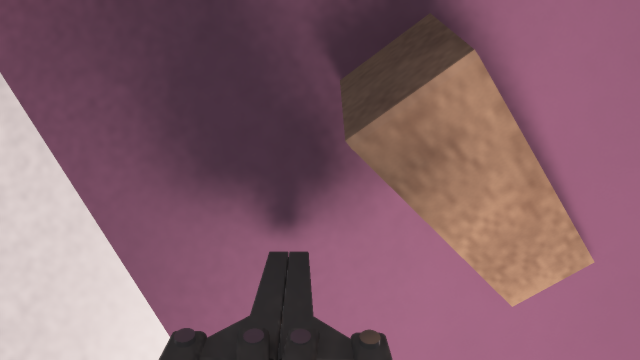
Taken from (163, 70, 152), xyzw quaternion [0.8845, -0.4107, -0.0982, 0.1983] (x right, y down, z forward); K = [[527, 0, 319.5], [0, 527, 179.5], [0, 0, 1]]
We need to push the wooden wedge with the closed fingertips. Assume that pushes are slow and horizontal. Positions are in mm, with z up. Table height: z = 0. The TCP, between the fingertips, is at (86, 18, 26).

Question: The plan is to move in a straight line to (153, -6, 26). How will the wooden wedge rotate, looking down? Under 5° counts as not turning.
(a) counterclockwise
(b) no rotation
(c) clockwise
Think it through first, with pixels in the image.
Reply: The push goes from (289, 277) to (521, 166).
In the image, it goes mostly right.
The center of mass is at (462, 162). Projected to the push's height, it's at (470, 176).
The push's line passes below the center of mass.
Pushing right, below the center of mass, turns it counterclockwise.
Answer: a

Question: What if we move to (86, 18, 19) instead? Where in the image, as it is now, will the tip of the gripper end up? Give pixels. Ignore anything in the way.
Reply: (291, 265)

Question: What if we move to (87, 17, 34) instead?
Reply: (293, 296)

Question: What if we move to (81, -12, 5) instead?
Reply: (354, 297)
